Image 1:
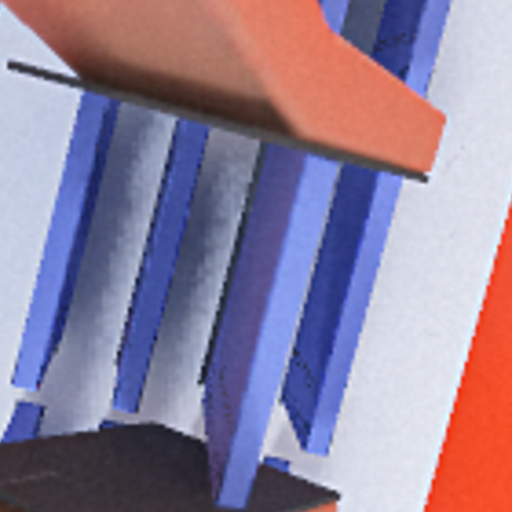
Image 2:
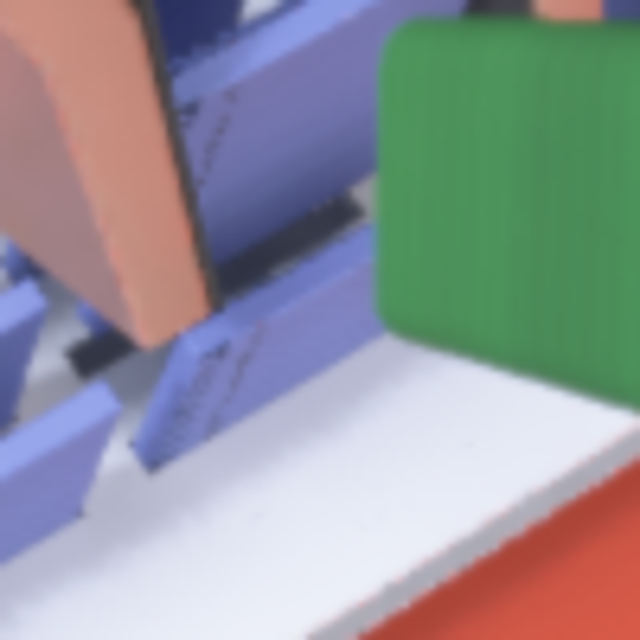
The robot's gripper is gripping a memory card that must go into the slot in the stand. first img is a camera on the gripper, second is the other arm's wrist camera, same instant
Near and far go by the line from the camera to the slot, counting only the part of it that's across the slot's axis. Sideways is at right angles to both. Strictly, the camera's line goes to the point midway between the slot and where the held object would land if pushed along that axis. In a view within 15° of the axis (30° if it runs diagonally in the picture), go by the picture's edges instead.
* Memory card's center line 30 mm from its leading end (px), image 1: [273, 330]
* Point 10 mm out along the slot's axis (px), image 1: [251, 276]
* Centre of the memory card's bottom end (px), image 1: [246, 273]
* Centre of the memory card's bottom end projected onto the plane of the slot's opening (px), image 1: [242, 264]
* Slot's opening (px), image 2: [216, 281]
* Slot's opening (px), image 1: [244, 262]
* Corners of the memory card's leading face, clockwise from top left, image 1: [269, 138], [293, 145], [224, 404], [201, 399]

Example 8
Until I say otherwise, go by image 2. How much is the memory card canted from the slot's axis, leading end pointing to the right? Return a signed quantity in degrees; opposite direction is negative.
0
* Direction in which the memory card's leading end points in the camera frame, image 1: [-0.18, -0.16, 0.97]
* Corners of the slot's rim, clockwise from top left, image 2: [60, 350], [344, 185], [367, 215], [82, 382]
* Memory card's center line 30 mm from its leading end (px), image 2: [321, 24]
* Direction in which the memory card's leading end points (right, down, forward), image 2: [-0.03, 0.48, 0.88]
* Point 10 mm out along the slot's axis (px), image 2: [243, 220]
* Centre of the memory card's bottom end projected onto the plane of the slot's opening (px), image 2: [212, 282]
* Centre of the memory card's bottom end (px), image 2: [230, 241]
